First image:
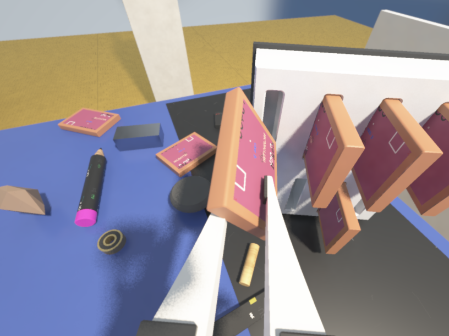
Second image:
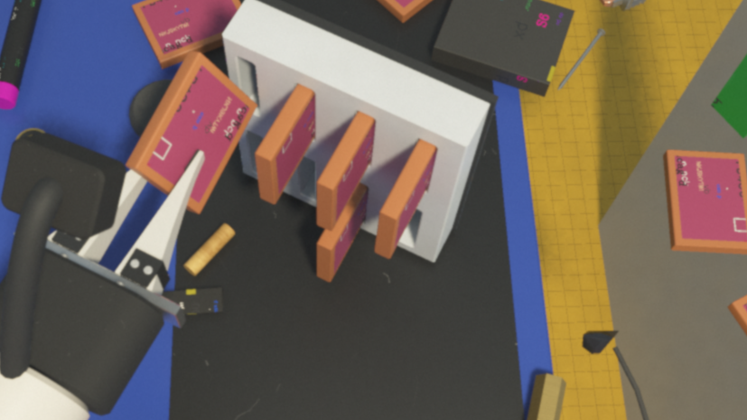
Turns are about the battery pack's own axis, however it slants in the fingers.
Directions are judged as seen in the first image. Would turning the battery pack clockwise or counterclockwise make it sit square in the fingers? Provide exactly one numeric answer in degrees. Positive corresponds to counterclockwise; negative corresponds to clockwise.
-31
